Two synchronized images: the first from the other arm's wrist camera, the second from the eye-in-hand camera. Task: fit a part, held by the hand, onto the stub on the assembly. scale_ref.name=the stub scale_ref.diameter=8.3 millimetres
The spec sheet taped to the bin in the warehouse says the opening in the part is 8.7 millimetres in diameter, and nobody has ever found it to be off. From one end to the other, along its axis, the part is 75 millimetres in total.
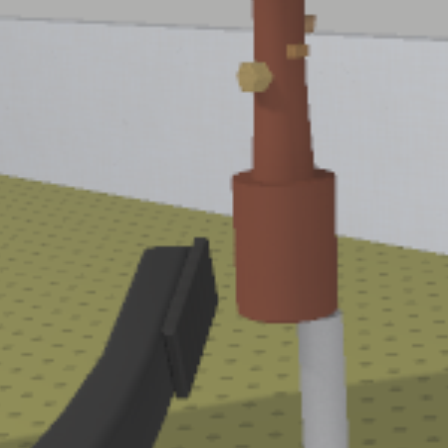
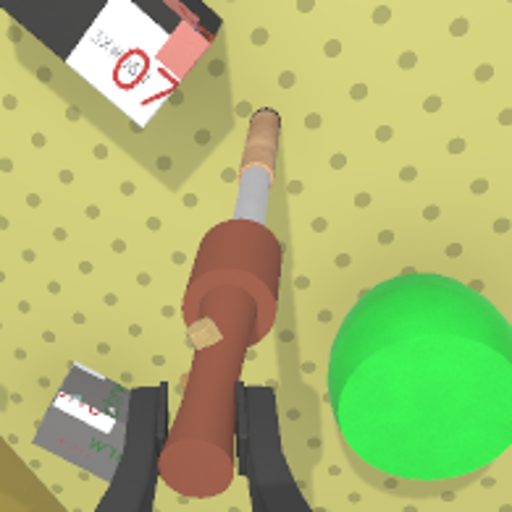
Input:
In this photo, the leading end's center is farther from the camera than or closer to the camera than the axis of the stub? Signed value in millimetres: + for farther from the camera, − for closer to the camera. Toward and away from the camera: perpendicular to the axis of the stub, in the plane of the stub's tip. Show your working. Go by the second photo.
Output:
The second photo: leading end at (239, 257), stub at (238, 278)
The first photo: leading end at (287, 309), stub at (319, 313)
Let g be the gap along the axis, d the offset away from the second photo's camera, and s the offset to the right in the second photo
s ≈ -0.7 mm
In the second photo it looks -4.7 mm out along the axis: 0.43 g + 0.9 d = -4.7
In the first photo it looks 1.0 mm out along the axis: 0.96 g + 0.01 d + 0.27 s = 1.0
Solving: g = 1.3 mm, d = -5.8 mm
Final answer: -5.8
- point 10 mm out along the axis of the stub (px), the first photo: (316, 260)
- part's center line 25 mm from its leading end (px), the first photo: (283, 174)
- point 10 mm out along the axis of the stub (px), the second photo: (235, 298)
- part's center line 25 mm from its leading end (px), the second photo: (228, 311)
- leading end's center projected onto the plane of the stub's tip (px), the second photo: (239, 255)
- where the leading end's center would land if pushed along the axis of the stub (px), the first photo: (287, 315)
